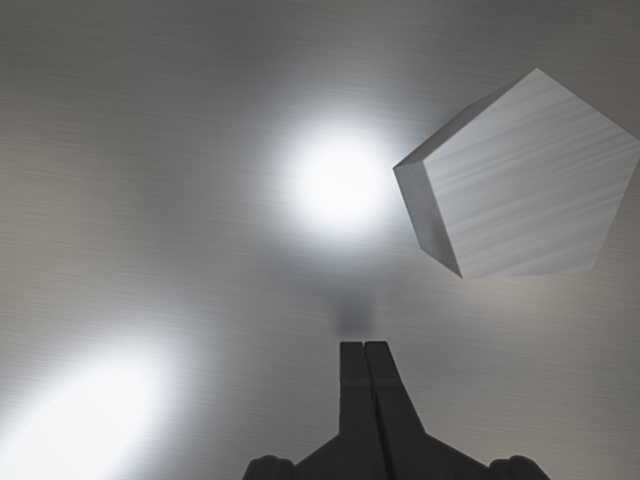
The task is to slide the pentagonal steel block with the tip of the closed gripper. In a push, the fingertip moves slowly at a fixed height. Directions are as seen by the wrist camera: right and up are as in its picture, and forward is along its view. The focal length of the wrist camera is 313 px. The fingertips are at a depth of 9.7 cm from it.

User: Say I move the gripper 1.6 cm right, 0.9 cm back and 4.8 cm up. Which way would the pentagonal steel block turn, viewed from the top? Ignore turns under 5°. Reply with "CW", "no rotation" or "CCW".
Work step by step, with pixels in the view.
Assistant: The push goes from [363, 363] to [424, 205].
In the view, it goes mostly up.
The center of mass is at [491, 187].
The push's line passes left of the center of mass.
Pushing up, left of the center of mass, turns it clockwise.
Answer: CW

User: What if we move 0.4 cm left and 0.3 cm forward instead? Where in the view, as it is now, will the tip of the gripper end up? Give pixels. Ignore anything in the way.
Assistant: [348, 359]

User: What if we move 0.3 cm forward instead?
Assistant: [362, 360]

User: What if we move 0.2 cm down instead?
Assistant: [363, 369]

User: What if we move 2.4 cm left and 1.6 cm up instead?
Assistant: [286, 311]
